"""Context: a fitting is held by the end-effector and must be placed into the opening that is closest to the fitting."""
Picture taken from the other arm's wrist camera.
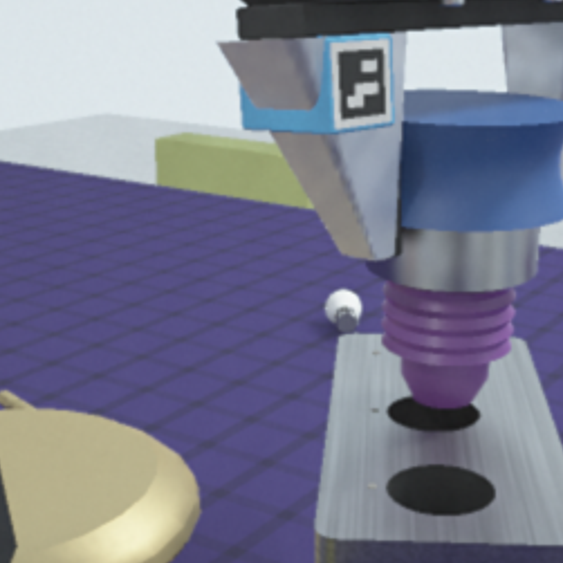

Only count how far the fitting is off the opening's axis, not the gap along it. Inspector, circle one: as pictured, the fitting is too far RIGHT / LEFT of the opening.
Right
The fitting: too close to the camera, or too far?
Too far
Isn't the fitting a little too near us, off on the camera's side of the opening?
No
